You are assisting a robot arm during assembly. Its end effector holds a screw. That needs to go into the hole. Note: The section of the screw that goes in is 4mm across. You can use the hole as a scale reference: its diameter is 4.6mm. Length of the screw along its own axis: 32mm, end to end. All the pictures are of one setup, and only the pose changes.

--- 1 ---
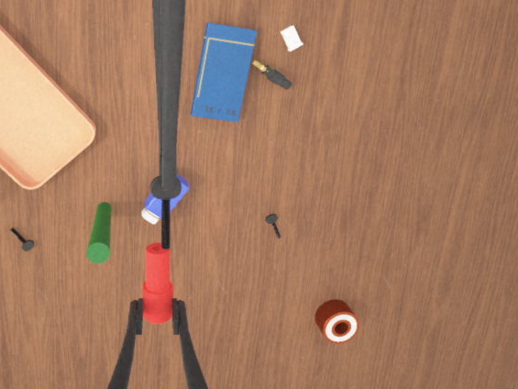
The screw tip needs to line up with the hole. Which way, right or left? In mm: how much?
3.5 mm left
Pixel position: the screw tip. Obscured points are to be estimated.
(165,247)
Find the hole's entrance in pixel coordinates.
(157,248)
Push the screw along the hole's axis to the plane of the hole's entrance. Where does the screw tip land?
(165,247)

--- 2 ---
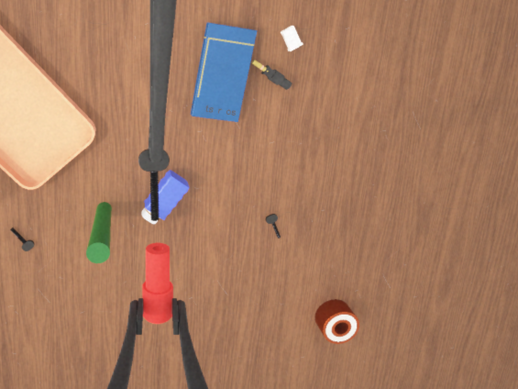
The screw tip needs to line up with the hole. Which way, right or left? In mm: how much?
1.3 mm right
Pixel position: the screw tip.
(154,219)
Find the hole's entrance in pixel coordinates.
(157,248)
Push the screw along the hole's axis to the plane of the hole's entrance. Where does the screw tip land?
(154,245)

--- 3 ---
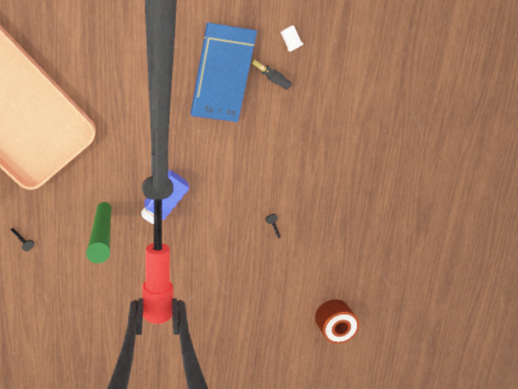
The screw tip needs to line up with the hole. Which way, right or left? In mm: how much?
0.0 mm
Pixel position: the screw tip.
(157,248)
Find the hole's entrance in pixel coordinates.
(157,248)
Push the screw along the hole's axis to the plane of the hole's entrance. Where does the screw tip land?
(157,248)

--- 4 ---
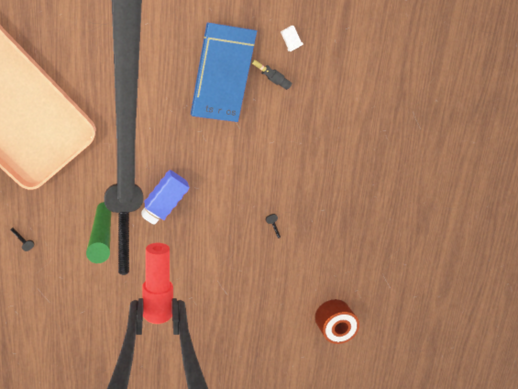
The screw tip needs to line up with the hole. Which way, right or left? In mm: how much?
13.5 mm right
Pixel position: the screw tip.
(123,272)
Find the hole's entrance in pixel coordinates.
(157,248)
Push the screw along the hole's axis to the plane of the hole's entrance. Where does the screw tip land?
(123,287)

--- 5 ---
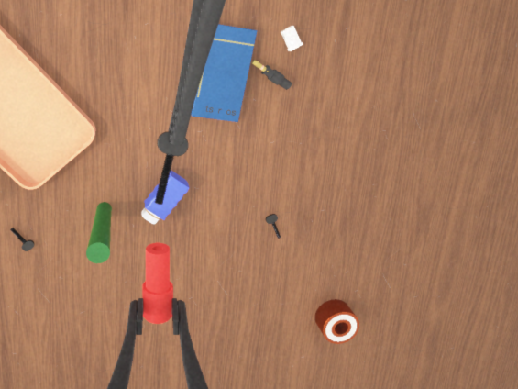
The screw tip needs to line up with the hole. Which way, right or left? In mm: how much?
0.3 mm left
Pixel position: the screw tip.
(158,203)
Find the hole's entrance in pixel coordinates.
(157,248)
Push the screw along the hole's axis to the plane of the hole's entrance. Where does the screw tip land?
(158,248)

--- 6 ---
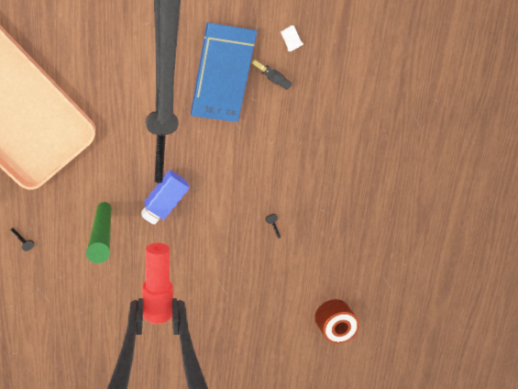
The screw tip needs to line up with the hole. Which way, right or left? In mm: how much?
0.3 mm left
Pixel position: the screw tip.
(158,181)
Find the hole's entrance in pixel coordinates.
(157,248)
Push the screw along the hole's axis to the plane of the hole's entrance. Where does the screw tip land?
(158,248)

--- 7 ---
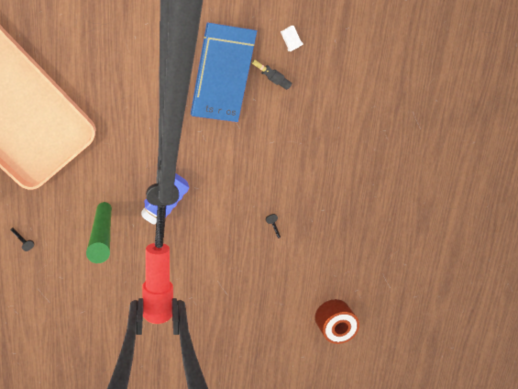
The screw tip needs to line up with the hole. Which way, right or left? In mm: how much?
0.5 mm left
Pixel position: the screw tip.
(158,245)
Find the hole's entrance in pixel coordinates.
(157,248)
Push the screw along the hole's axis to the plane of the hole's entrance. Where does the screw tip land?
(158,246)

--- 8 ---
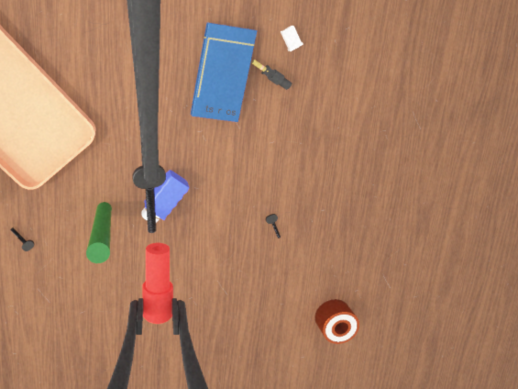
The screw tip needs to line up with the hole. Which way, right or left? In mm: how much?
2.6 mm right
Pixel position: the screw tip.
(152,230)
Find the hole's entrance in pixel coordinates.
(157,248)
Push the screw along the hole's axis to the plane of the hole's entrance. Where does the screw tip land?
(151,248)
